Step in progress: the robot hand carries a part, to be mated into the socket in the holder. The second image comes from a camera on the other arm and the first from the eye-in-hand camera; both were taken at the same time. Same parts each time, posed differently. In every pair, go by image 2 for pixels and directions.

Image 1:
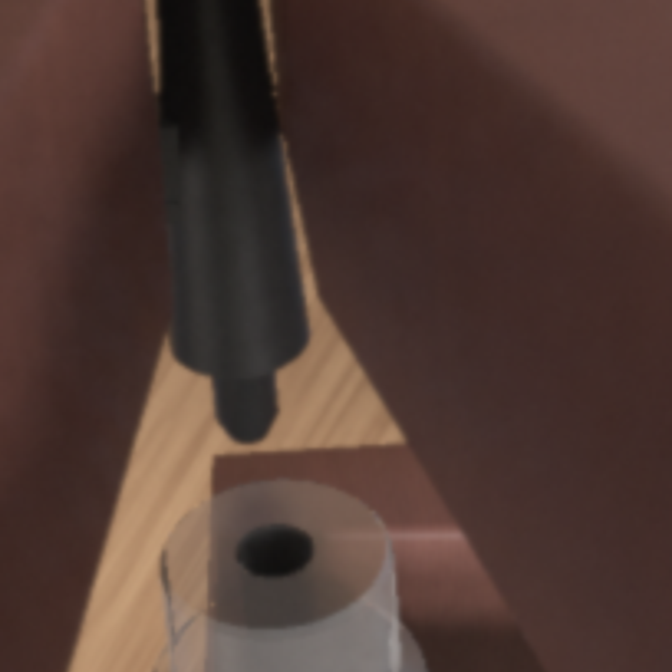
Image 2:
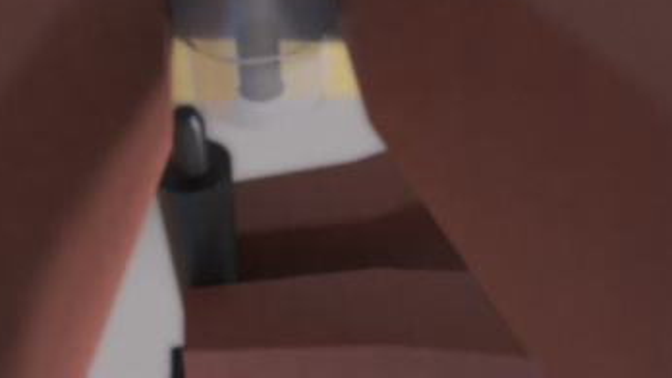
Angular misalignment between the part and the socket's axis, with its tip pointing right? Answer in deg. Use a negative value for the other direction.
-0.5
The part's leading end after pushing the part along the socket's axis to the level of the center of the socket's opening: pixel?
(181, 91)

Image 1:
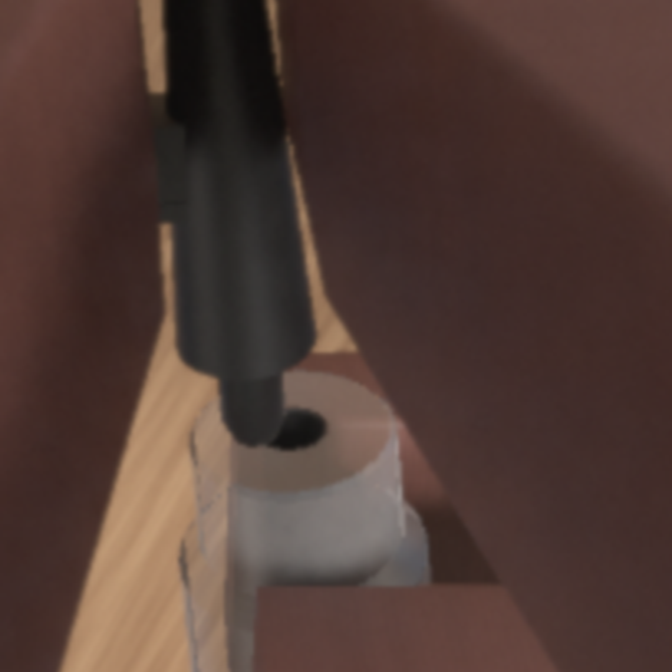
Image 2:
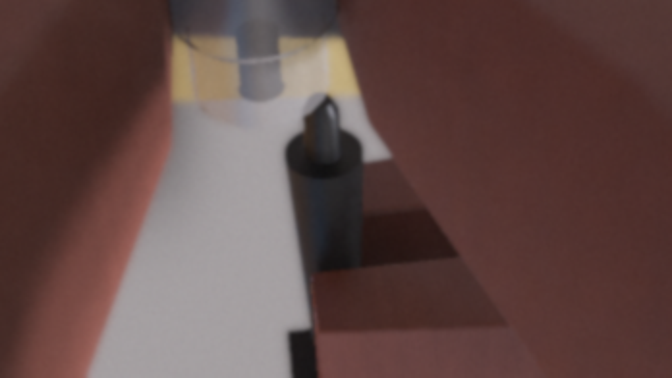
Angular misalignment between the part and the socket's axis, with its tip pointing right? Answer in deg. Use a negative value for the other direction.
0.0
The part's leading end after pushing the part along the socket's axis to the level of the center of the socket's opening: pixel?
(318, 66)

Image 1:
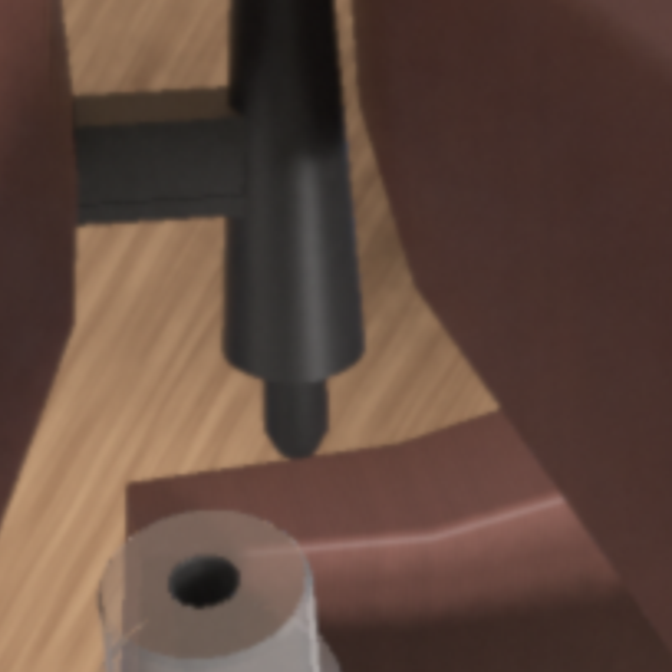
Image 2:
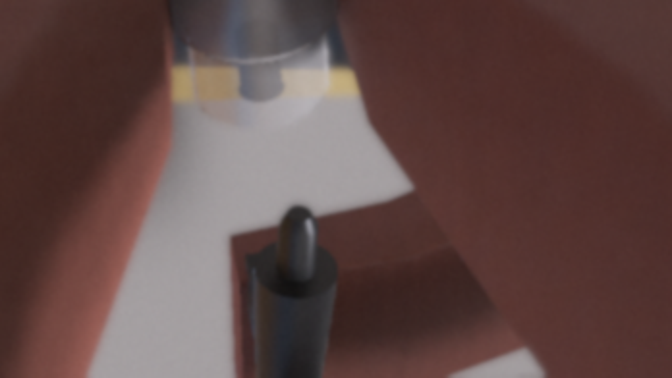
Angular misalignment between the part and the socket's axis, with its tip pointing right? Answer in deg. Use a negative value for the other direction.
+6.9
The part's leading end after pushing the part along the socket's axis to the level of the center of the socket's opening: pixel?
(292, 123)
